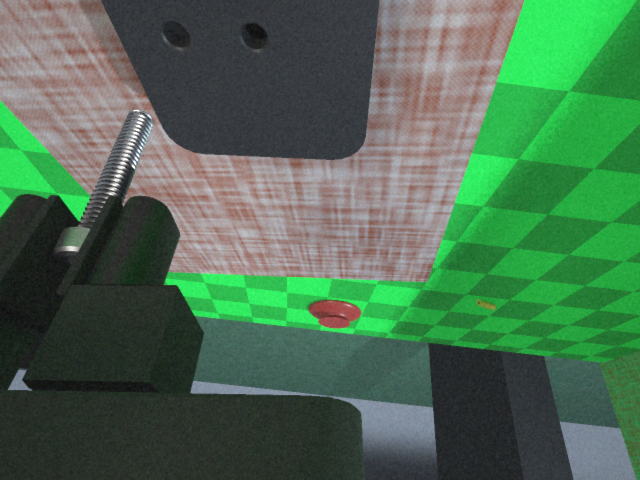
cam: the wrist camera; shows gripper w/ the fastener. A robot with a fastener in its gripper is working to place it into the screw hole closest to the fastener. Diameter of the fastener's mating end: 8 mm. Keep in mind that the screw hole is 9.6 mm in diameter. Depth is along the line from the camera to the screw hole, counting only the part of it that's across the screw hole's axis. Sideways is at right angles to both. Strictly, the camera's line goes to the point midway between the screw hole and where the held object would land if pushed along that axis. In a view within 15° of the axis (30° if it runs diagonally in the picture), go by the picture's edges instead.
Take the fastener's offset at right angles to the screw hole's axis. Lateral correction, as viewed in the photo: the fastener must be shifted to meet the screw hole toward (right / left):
Left

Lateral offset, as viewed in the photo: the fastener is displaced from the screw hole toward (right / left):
Right

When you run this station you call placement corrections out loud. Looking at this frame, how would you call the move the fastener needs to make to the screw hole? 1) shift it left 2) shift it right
1

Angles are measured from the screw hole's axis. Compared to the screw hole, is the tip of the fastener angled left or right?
Left.

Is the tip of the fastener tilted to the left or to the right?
The tip is tilted to the left.

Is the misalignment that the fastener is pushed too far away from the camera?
Yes
